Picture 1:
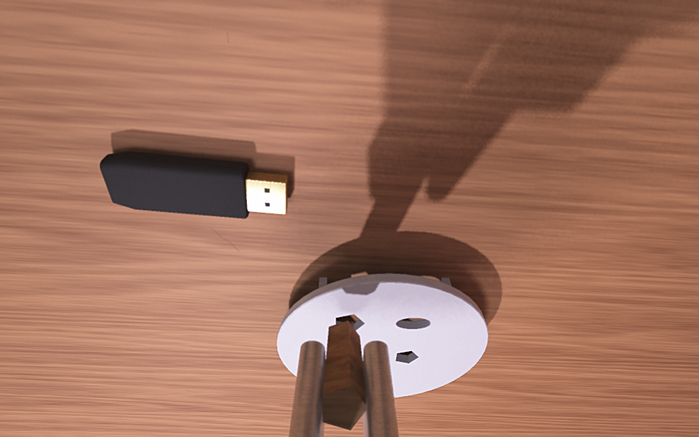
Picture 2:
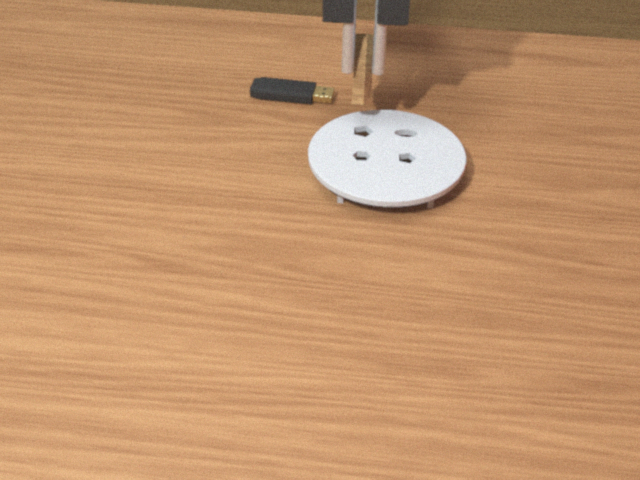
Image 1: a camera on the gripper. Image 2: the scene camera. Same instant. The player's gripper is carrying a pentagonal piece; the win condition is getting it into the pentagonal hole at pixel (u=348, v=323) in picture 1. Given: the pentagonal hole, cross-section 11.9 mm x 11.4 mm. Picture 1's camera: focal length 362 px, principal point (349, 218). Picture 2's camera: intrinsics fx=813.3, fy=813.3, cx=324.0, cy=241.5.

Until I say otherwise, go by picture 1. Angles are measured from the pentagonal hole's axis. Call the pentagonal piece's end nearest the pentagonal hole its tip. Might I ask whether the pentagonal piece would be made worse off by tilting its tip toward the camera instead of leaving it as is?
No

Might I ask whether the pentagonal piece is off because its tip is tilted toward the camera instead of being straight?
No

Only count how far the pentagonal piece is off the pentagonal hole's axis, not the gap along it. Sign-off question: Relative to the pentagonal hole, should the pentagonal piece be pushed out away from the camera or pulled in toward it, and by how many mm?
Out away from the camera, 9.6 mm

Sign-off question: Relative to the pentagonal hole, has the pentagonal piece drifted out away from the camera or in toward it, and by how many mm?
In toward the camera, 9.6 mm

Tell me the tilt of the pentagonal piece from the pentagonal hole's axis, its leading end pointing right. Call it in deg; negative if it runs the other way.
-1
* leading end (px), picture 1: (342, 336)
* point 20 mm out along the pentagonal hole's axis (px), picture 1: (349, 373)
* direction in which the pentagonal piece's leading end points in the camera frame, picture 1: [-0.02, -0.11, 0.99]
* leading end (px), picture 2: (360, 104)
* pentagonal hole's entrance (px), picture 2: (362, 131)
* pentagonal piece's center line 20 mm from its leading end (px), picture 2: (362, 68)
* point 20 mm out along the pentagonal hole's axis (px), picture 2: (364, 101)
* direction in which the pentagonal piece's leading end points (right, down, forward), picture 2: [-0.05, 0.99, 0.15]
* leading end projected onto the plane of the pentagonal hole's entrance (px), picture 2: (359, 121)
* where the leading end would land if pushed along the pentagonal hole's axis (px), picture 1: (342, 308)

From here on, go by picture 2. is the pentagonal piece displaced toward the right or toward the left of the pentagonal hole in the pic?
toward the left

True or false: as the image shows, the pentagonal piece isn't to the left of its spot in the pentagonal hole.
False
